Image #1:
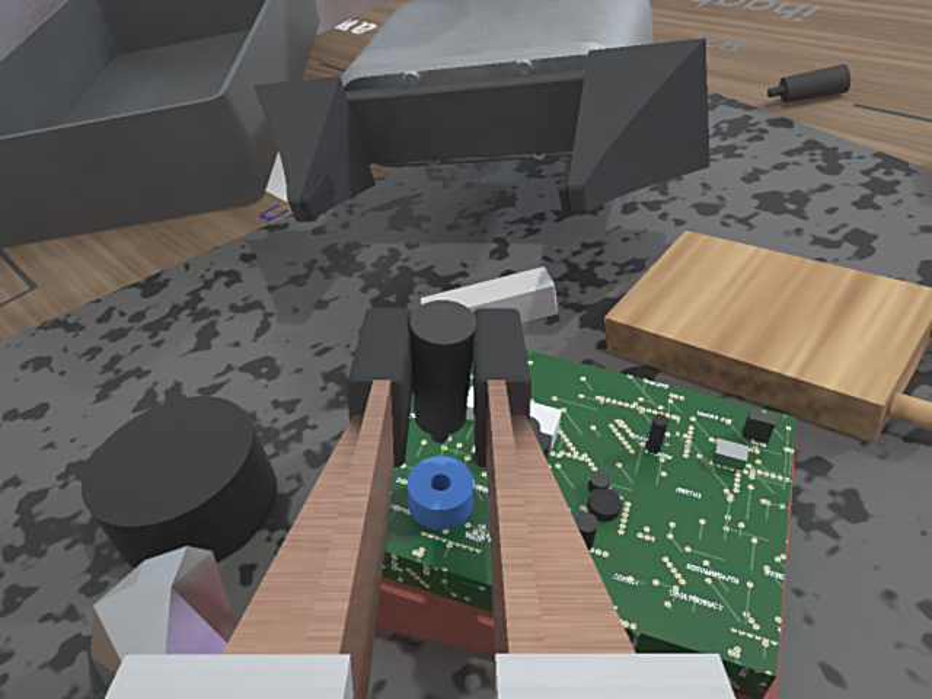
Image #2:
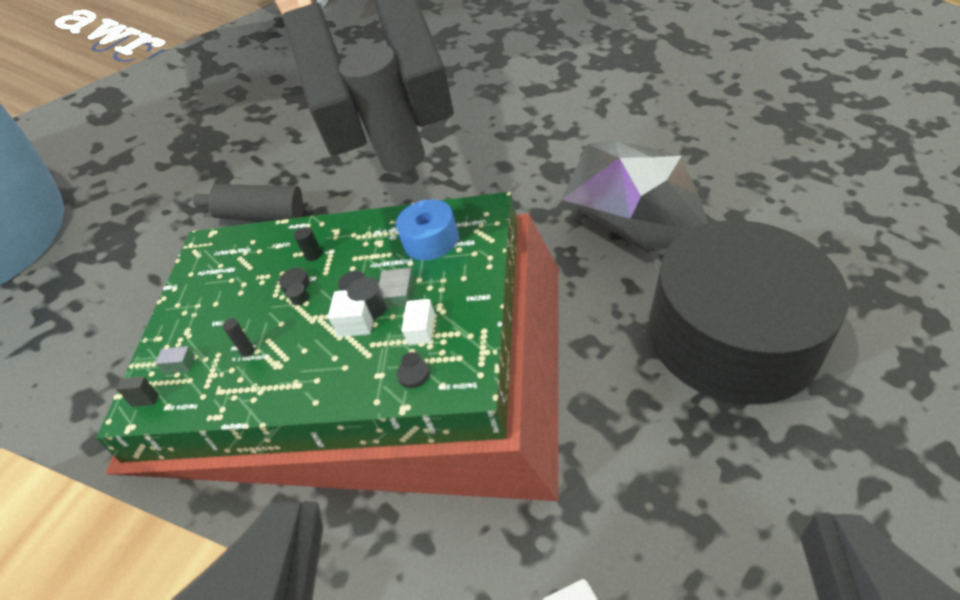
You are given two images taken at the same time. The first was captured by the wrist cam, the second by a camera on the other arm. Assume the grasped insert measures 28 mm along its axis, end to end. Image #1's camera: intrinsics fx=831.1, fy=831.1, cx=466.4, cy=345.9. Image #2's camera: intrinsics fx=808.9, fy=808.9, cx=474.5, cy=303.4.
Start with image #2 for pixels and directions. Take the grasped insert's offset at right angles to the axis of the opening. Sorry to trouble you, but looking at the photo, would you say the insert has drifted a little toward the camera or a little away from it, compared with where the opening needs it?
toward
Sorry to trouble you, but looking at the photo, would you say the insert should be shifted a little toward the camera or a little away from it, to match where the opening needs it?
away
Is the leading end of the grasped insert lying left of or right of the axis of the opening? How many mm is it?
Right, 0.2 mm
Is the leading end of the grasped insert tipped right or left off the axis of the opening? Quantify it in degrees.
Right, 1°
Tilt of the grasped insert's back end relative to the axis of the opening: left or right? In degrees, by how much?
Left, 1°
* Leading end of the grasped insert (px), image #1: [439, 436]
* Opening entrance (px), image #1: [440, 482]
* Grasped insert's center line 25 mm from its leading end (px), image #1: [442, 335]
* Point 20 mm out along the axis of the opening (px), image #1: [440, 411]
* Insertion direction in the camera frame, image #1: [-0.02, 0.73, 0.69]
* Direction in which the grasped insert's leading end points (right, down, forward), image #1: [-0.04, 0.72, 0.69]
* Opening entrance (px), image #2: [423, 218]
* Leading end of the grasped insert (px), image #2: [411, 179]
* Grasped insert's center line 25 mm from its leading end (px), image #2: [371, 74]
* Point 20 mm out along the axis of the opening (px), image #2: [397, 144]
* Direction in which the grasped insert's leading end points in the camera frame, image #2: [0.24, 0.66, 0.71]
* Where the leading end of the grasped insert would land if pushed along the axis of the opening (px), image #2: [426, 222]
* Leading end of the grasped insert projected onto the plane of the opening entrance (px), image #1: [439, 476]
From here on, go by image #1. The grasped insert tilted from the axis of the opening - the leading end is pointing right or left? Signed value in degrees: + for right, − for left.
-1
